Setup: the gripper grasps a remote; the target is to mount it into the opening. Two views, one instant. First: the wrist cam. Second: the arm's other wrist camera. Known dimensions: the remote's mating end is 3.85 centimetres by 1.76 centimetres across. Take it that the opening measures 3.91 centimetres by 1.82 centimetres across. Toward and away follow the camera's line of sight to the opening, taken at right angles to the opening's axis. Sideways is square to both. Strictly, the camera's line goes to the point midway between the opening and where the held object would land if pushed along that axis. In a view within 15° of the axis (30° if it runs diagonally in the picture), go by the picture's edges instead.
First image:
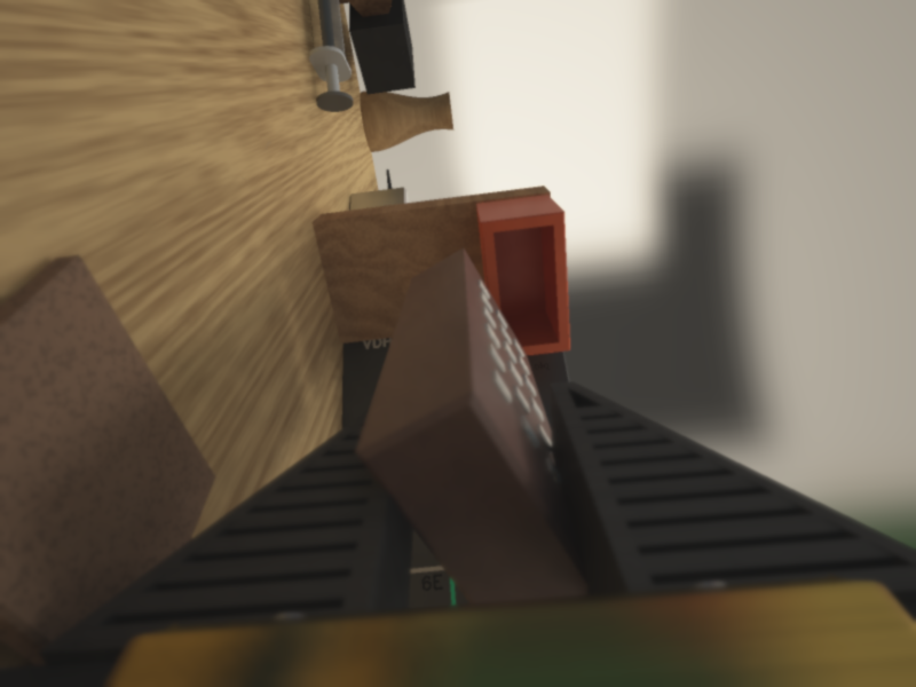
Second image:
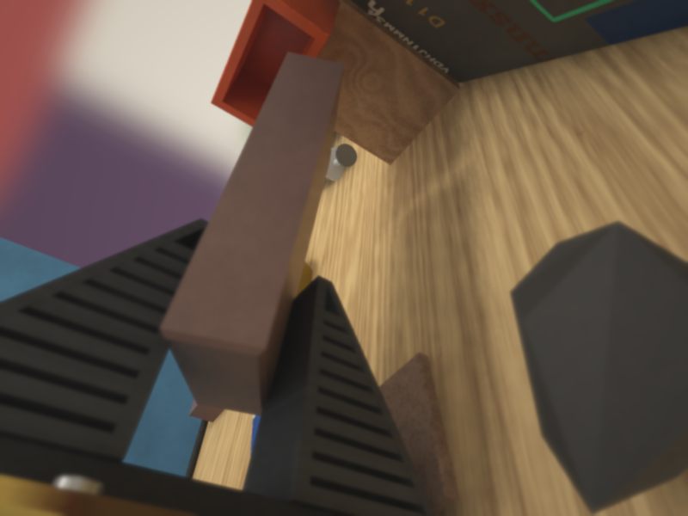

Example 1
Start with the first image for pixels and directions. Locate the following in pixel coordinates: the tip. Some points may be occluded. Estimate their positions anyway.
(470, 316)
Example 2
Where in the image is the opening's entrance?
(527, 290)
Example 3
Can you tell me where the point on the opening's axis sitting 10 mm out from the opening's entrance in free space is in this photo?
(532, 300)
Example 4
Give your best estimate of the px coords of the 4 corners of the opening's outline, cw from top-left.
(493, 232), (553, 224), (559, 342), (504, 348)
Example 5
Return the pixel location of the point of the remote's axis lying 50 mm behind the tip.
(476, 387)
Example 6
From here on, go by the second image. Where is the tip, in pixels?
(311, 111)
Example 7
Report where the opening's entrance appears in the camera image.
(265, 72)
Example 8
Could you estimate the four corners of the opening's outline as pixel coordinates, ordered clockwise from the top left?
(263, 3), (315, 38), (266, 127), (222, 101)
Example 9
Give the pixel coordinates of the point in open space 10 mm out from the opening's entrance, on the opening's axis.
(258, 86)
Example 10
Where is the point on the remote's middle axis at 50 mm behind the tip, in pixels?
(276, 217)
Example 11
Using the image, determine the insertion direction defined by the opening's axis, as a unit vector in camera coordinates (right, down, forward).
[0.10, -0.75, 0.65]
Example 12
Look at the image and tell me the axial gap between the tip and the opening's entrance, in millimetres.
10 mm
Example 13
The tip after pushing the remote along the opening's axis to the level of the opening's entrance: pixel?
(316, 96)
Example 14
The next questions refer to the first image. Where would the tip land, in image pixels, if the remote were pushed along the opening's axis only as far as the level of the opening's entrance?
(469, 304)
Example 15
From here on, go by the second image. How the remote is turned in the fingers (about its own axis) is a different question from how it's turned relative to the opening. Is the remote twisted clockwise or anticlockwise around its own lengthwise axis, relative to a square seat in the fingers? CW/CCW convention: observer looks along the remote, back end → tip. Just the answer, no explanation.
anticlockwise
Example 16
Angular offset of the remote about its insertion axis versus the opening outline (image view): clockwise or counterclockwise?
counterclockwise
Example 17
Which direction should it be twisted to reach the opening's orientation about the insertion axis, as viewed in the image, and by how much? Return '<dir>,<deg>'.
clockwise,23
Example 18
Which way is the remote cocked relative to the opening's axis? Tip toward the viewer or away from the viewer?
toward
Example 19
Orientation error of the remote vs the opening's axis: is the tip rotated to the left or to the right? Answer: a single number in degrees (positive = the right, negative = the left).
1
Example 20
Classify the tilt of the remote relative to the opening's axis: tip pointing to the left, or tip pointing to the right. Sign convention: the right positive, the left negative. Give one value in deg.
1
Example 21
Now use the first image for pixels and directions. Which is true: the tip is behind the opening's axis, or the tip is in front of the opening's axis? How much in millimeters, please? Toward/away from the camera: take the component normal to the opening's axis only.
0 mm
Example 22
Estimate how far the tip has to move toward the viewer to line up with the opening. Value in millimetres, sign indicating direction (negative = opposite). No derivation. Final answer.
0
